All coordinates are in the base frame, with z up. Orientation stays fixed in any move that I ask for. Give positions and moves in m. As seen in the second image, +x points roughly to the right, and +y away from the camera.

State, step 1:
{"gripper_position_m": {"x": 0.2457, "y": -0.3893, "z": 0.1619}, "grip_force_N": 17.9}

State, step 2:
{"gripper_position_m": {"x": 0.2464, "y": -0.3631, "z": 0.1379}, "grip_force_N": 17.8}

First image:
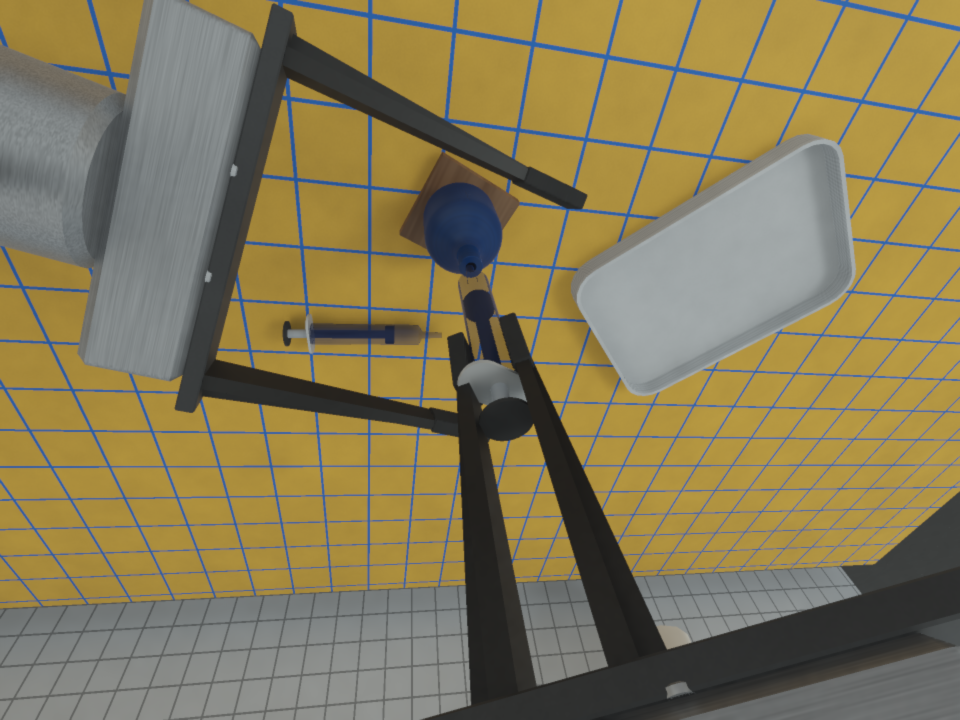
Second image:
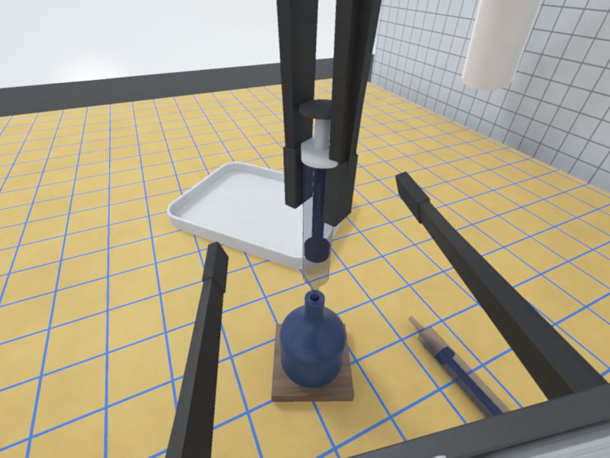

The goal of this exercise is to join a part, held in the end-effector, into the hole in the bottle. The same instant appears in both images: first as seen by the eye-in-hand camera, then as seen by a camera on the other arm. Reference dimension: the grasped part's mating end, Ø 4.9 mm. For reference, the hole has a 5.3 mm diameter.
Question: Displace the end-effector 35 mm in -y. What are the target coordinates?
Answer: {"x": 0.2464, "y": -0.3981, "z": 0.1379}
